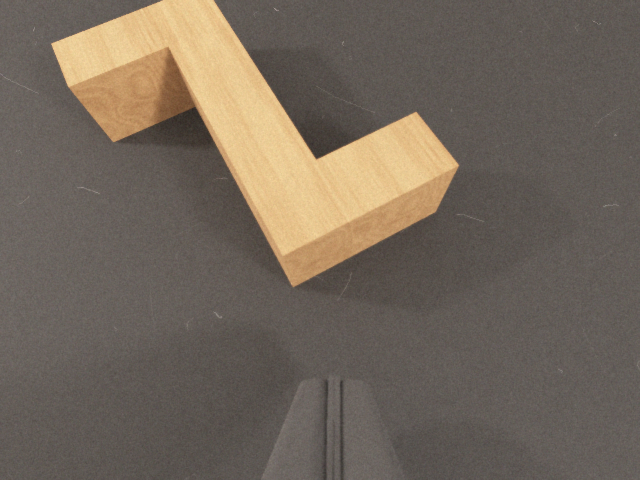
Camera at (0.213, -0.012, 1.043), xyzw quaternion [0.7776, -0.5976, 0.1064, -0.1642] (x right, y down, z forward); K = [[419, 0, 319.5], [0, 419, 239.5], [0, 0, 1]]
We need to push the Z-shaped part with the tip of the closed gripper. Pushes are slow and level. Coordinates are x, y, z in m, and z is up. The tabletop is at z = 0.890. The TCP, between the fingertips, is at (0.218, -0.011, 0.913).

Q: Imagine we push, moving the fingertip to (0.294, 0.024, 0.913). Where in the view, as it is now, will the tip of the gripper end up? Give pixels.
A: (294, 155)

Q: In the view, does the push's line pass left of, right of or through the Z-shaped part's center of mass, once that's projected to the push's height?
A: Right of it

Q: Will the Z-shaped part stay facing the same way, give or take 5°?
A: No.

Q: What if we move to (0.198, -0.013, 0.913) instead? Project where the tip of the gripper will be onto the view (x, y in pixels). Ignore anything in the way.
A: (323, 475)

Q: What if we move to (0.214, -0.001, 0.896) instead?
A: (303, 402)
